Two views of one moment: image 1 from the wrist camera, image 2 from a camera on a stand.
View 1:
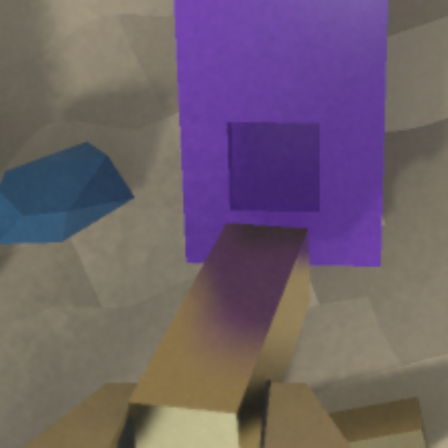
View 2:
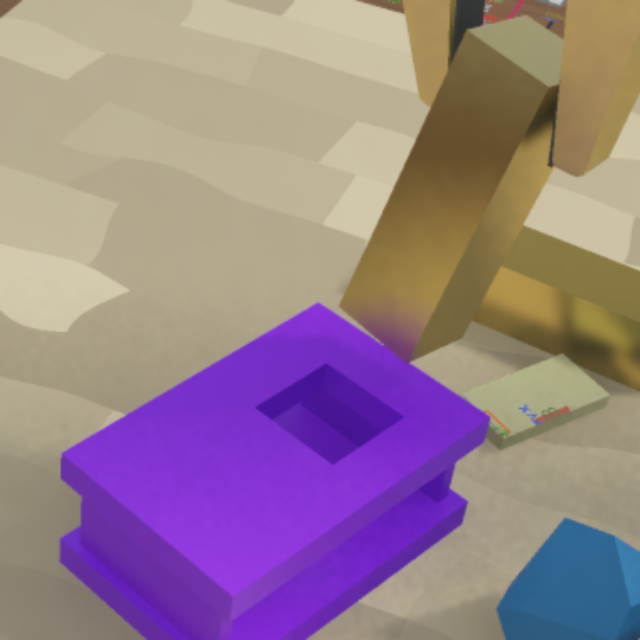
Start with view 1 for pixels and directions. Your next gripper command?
Tilt the held piece's rear end 4° right and 13° towards the camera, pivoting on its leading end. Shift the held piece 5 mm left and 16 mm towards the camera. Then guide it straight in.
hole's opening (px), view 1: (273, 167)
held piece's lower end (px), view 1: (268, 261)
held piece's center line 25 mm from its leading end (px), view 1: (238, 330)
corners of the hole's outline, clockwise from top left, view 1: (227, 122), (319, 123), (319, 212), (229, 210)
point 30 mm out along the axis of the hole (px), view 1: (259, 208)
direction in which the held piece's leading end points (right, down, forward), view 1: [0.19, -0.50, 0.84]
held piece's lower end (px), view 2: (400, 322)
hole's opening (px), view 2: (329, 412)
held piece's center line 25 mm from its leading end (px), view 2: (455, 213)
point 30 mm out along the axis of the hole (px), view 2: (351, 284)
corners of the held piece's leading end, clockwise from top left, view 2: (338, 306), (395, 283), (462, 338), (406, 363)
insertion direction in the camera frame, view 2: [-0.03, 0.73, 0.68]
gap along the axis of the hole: 13 mm
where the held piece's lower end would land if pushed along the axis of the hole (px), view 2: (390, 374)
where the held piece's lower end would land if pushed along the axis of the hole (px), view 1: (274, 241)

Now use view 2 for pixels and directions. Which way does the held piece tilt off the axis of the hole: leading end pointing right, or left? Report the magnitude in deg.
left, 13°

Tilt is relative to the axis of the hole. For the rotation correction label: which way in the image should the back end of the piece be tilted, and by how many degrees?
Left, 13°
